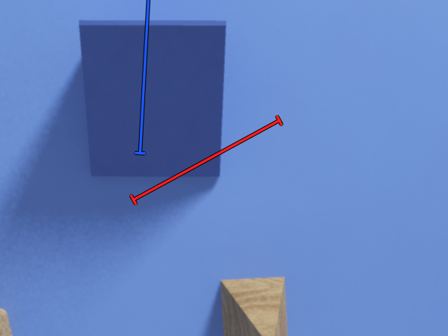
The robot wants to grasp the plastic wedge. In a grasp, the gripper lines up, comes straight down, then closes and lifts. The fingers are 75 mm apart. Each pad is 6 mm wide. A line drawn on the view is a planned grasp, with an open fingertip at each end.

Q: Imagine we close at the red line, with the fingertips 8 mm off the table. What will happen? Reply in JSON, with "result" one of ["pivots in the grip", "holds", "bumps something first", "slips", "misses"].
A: {"result": "slips"}
